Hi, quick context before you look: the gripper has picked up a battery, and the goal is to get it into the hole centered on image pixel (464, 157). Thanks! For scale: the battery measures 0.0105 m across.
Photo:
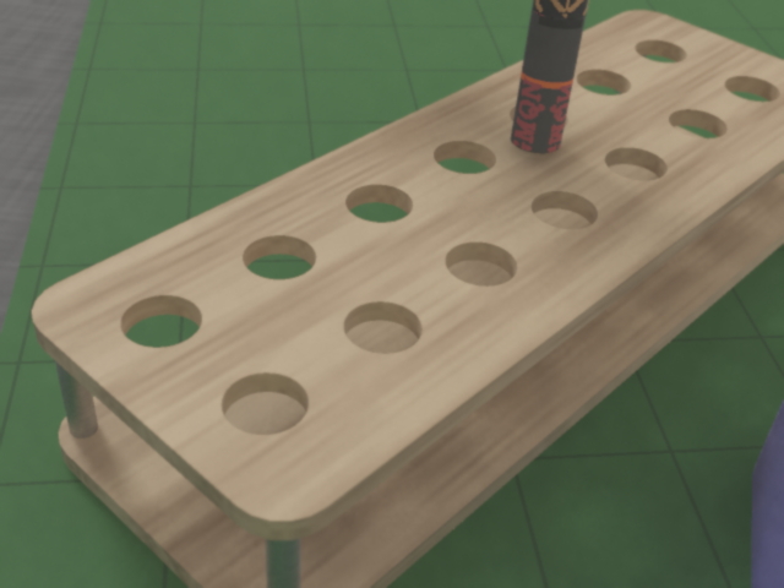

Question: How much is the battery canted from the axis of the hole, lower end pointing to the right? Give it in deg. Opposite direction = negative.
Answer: -1

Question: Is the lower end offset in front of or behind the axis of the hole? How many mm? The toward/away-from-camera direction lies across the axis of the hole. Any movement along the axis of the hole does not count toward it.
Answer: 7.6 mm behind

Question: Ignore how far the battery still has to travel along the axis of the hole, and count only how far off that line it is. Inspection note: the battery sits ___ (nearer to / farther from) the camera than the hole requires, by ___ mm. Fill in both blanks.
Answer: Farther from, 7.6 mm

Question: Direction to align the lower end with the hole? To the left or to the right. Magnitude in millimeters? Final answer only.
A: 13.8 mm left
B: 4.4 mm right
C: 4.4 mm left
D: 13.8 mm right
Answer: A

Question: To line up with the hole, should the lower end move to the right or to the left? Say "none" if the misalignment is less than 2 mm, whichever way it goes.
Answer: left

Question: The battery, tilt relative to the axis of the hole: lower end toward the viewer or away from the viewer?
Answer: toward

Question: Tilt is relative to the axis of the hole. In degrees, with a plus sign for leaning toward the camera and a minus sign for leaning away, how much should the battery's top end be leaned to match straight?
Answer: +8°
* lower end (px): (535, 143)
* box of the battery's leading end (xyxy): [510, 134, 559, 154]
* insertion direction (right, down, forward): [-0.06, 0.77, 0.64]
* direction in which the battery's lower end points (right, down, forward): [-0.09, 0.84, 0.53]
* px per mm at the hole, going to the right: 4.9
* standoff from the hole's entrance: 0.8 mm
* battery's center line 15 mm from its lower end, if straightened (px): (546, 78)
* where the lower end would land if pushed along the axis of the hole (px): (534, 147)
